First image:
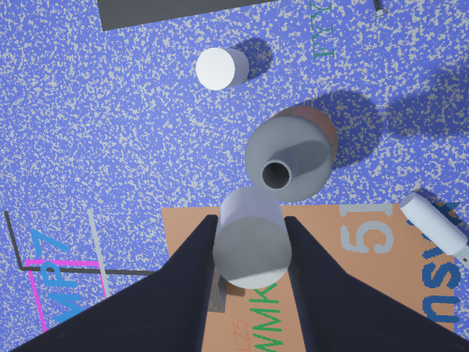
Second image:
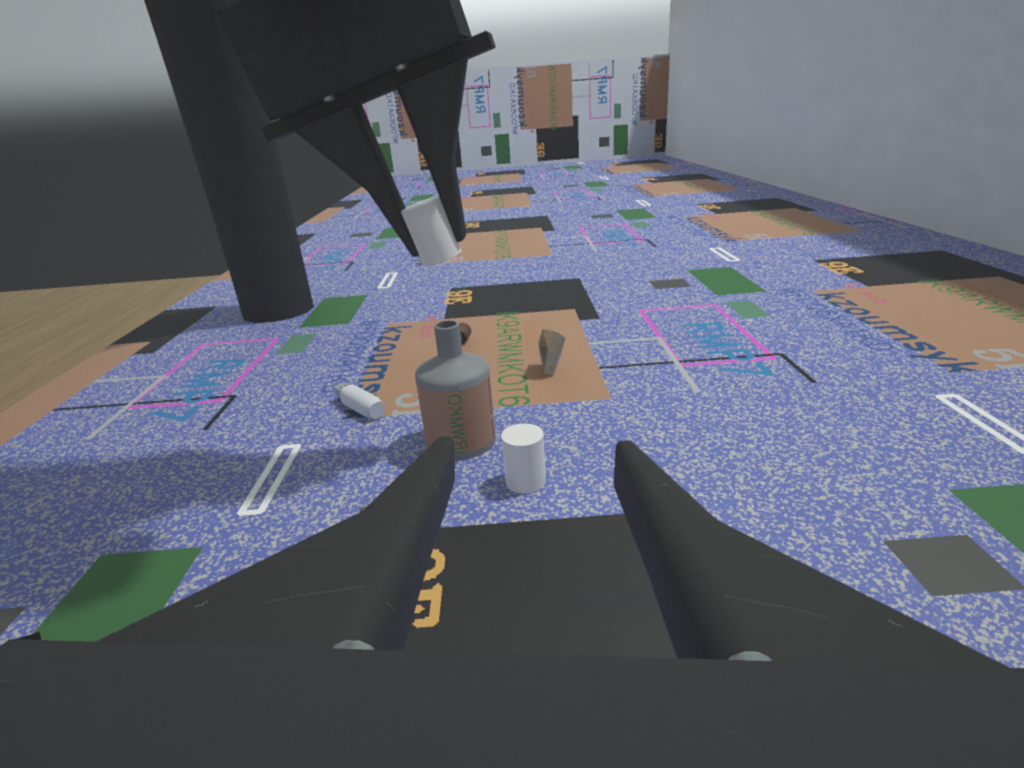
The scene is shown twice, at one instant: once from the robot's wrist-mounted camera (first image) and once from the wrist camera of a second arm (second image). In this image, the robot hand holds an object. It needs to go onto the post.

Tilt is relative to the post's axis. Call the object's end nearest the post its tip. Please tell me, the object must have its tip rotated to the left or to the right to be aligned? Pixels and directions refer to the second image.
To the left.
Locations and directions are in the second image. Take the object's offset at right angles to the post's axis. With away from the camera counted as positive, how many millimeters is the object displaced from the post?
3.8 mm
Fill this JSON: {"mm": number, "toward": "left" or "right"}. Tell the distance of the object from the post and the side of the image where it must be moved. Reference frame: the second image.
{"mm": 2.3, "toward": "left"}
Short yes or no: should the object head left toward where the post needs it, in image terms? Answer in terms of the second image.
Yes
